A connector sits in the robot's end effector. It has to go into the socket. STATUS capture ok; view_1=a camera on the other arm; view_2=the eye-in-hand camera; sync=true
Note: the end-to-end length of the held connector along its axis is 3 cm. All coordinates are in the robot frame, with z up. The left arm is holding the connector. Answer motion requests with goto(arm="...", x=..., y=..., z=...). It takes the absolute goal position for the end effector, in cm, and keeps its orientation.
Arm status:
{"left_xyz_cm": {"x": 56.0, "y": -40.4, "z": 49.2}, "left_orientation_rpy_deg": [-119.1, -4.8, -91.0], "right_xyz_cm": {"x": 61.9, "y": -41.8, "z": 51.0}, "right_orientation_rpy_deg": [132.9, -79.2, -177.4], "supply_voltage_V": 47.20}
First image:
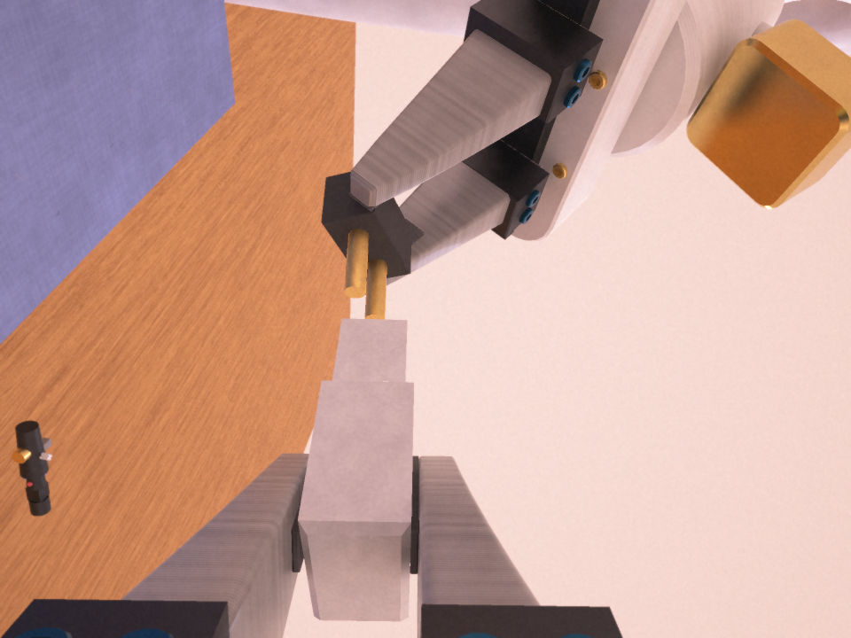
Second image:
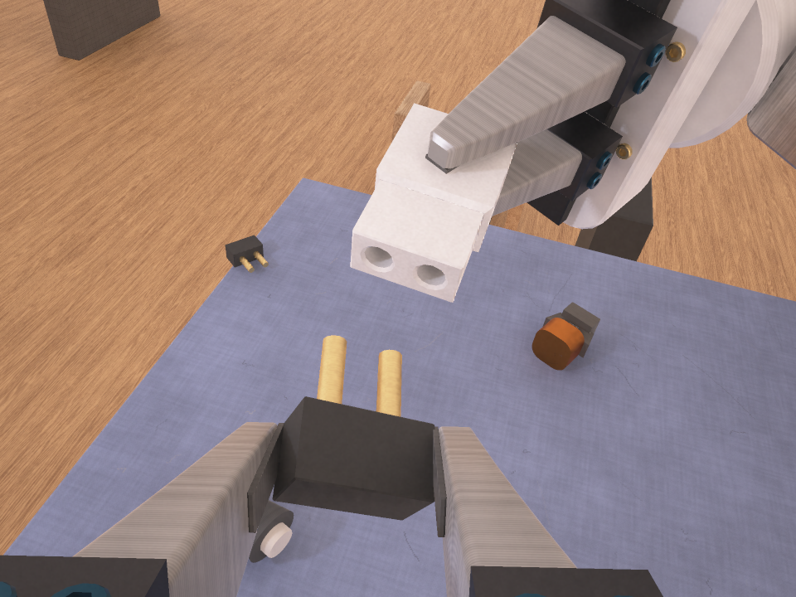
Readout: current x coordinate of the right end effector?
61.9
